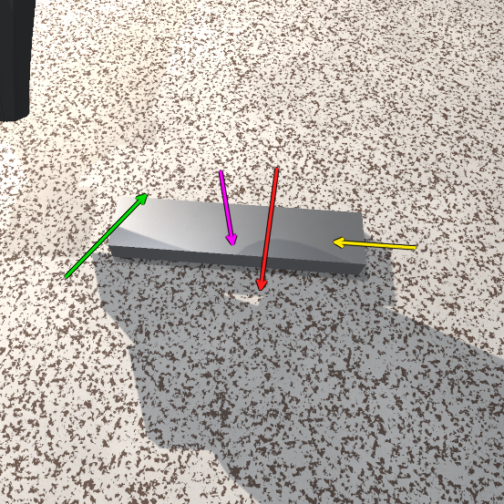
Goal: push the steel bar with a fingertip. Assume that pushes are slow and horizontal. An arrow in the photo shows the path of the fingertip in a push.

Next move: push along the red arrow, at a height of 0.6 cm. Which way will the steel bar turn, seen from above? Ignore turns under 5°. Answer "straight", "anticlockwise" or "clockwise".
clockwise
